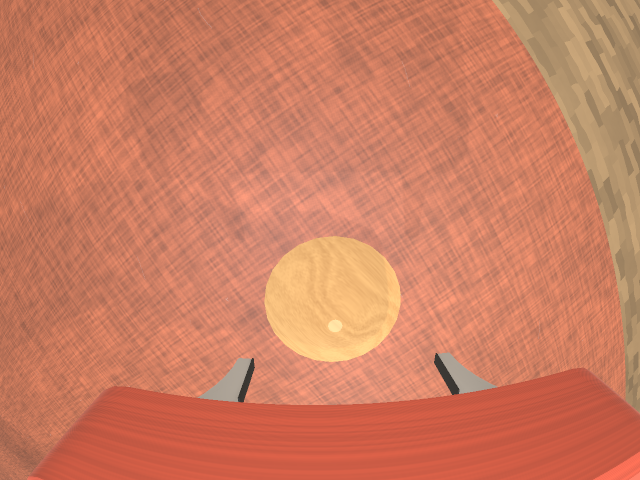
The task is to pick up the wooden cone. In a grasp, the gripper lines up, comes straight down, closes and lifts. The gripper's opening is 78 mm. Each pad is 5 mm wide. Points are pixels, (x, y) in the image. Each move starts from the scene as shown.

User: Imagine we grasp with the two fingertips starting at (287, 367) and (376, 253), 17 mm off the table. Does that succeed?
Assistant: No

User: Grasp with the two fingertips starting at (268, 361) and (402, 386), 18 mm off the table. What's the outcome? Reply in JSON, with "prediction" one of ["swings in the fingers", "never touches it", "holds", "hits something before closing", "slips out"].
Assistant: {"prediction": "never touches it"}
